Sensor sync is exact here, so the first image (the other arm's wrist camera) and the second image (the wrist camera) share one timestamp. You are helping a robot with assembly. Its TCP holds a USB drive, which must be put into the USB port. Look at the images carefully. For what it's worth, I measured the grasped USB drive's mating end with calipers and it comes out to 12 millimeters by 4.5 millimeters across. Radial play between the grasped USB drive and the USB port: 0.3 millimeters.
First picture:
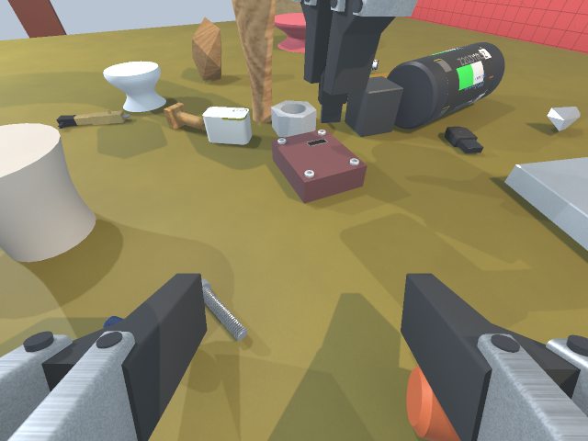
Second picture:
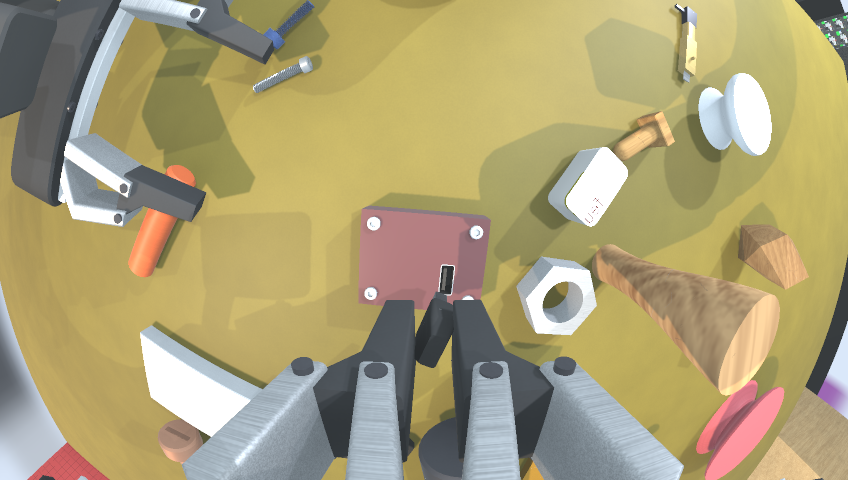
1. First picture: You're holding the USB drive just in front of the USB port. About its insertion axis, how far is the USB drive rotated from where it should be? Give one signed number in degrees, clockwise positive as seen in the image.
+17°
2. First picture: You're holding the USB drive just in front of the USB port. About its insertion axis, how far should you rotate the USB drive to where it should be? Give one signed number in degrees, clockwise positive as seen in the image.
-17°
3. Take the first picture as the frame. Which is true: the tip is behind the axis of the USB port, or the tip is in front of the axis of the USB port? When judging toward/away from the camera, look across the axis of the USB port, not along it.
In front
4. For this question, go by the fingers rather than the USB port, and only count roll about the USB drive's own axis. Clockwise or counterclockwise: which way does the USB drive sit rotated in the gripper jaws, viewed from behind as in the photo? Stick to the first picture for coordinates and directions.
Clockwise
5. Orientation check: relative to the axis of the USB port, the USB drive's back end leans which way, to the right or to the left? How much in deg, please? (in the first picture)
1° right
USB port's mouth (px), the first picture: (317, 142)
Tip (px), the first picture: (330, 121)
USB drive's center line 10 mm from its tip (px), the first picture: (331, 105)
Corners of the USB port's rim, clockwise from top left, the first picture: (307, 142), (323, 138), (327, 142), (310, 146)
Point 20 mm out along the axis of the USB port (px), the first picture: (318, 112)
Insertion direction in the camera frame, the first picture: [0.00, 0.71, 0.70]
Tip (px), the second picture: (435, 306)
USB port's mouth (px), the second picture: (446, 280)
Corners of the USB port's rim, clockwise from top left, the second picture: (441, 265), (454, 266), (450, 294), (439, 293)
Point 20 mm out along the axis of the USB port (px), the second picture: (449, 298)
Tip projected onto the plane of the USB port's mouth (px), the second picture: (434, 292)
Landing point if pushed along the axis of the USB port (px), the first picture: (328, 143)
